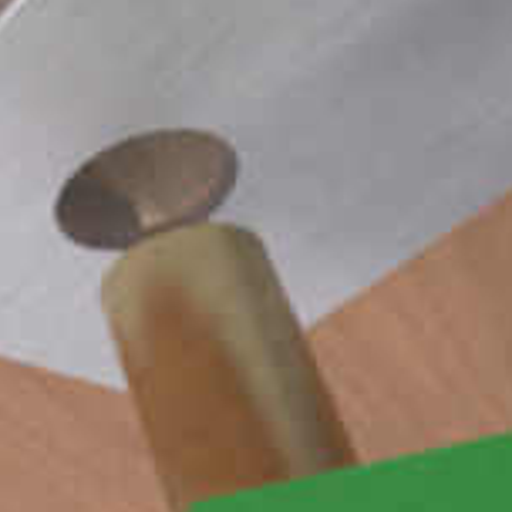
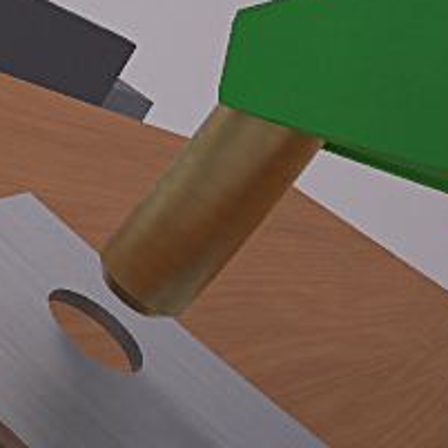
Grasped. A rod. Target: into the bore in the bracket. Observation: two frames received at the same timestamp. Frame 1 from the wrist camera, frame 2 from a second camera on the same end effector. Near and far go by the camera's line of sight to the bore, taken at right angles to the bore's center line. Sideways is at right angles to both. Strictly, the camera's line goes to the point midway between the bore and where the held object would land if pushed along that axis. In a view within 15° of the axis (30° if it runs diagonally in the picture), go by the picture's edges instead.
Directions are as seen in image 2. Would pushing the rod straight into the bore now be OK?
Yes. It's lined up and straight, so slide it straight in.
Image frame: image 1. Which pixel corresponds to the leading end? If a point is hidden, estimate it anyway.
(173, 257)
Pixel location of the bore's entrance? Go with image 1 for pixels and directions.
(145, 193)
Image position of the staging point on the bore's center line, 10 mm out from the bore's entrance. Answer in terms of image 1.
(183, 294)
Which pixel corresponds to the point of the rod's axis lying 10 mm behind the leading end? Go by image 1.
(216, 366)
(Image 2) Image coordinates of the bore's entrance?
(96, 329)
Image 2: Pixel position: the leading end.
(130, 292)
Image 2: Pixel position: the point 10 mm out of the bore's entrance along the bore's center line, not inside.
(152, 268)
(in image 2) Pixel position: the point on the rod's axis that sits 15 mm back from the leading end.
(216, 192)
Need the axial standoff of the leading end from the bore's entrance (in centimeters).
0.64 cm
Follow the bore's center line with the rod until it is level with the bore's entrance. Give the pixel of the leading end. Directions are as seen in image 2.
(95, 331)
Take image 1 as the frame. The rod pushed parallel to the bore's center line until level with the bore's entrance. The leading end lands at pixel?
(149, 194)
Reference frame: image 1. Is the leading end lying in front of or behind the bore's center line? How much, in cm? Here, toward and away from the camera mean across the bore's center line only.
behind, 0.03 cm
